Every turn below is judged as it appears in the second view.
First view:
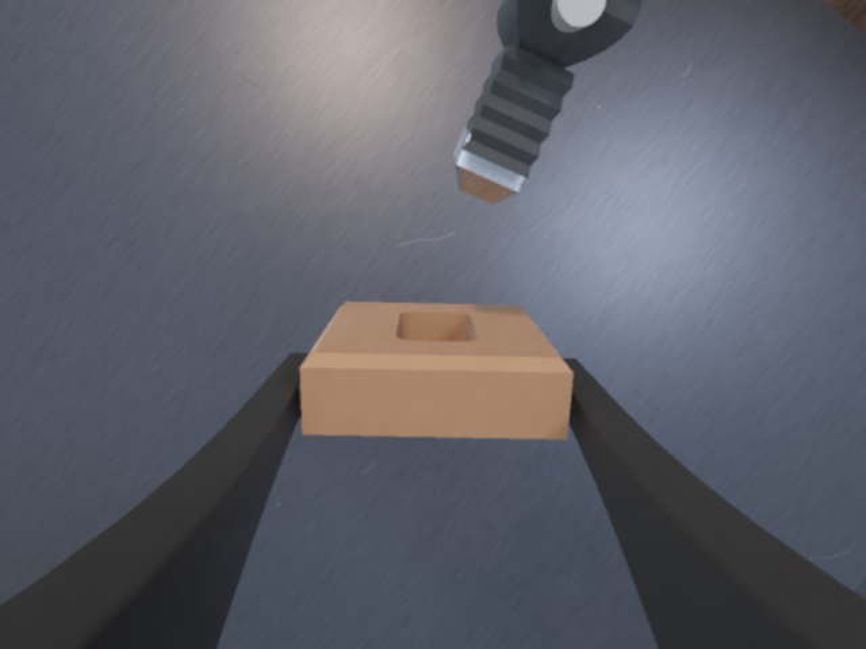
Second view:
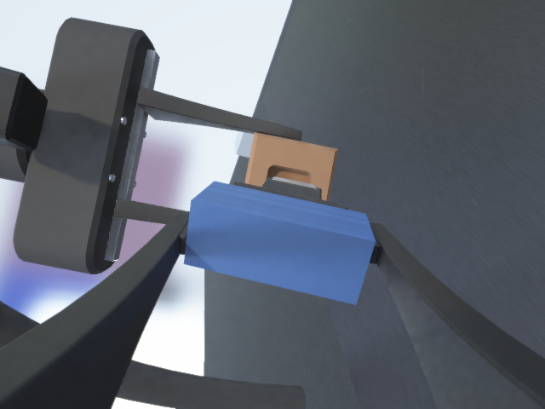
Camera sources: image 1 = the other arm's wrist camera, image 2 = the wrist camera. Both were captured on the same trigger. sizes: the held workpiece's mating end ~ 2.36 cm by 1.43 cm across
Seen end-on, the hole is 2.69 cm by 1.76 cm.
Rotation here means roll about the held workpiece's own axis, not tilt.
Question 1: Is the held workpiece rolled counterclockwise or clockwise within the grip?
Clockwise

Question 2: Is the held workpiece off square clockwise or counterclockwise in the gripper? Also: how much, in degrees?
Clockwise, 7.9°
